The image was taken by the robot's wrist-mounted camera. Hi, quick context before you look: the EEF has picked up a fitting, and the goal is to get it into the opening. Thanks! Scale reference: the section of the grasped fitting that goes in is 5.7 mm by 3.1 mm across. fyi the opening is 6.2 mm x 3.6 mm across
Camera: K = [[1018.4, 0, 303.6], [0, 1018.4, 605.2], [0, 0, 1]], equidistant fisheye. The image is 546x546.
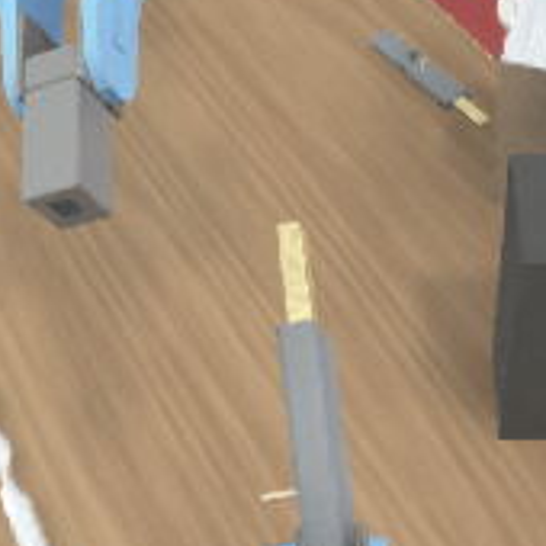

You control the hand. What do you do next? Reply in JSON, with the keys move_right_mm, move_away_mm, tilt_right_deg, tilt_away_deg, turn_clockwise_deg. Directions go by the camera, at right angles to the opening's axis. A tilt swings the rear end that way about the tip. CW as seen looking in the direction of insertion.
{"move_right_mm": -30.2, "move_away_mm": -4.9, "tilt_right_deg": -2, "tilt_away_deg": 1, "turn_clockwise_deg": -1}
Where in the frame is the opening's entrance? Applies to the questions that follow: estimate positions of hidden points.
x=67, y=209
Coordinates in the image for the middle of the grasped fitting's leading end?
x=291, y=229
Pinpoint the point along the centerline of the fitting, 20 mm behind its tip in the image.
x=308, y=363
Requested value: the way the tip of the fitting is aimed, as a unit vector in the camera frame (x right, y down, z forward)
[-0.12, -0.99, 0.09]
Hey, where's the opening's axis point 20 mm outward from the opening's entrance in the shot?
x=70, y=347
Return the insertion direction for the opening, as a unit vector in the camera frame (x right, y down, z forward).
[-0.08, -0.99, 0.07]
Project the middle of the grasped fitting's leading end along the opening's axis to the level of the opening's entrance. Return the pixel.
x=290, y=211
